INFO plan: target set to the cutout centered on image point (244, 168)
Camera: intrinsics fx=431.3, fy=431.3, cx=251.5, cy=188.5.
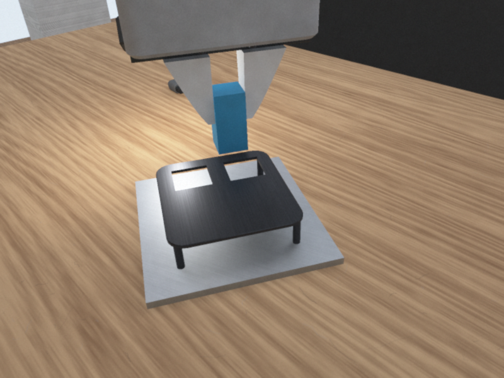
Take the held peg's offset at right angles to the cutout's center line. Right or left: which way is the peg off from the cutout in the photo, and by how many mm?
Left, 9 mm
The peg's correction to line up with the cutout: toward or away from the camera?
Toward
